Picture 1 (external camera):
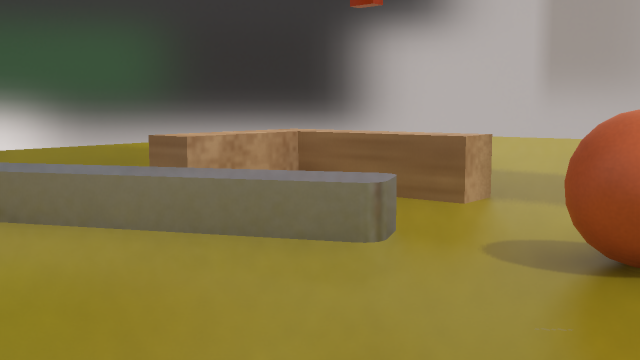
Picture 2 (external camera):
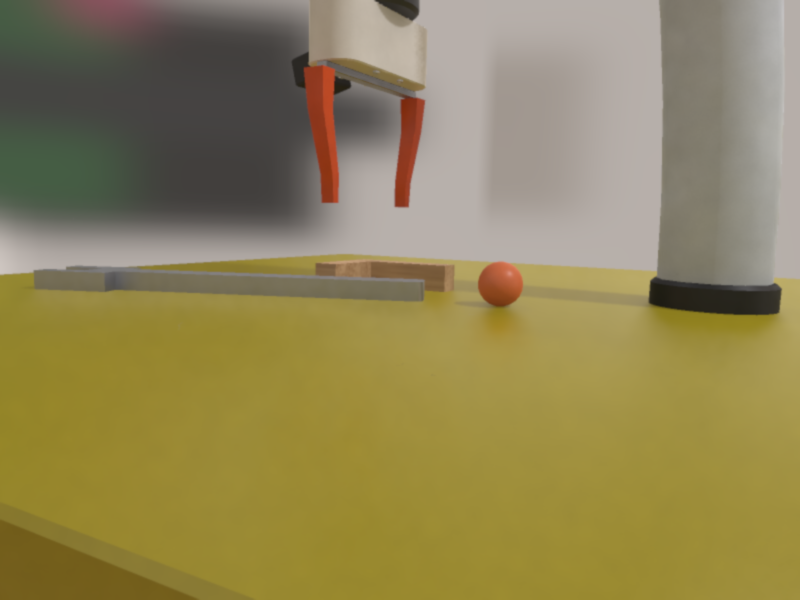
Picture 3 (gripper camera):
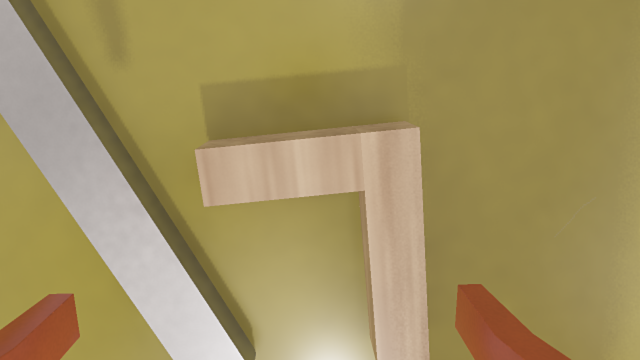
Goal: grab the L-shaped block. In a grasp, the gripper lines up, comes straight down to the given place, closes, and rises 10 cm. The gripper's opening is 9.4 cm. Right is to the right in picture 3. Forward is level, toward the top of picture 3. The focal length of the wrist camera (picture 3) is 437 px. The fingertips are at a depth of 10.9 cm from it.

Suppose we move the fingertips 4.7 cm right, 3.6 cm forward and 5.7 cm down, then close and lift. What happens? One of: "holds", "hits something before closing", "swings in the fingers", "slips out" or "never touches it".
hits something before closing

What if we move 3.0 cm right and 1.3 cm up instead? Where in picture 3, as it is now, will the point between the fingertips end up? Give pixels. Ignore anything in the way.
(397, 339)
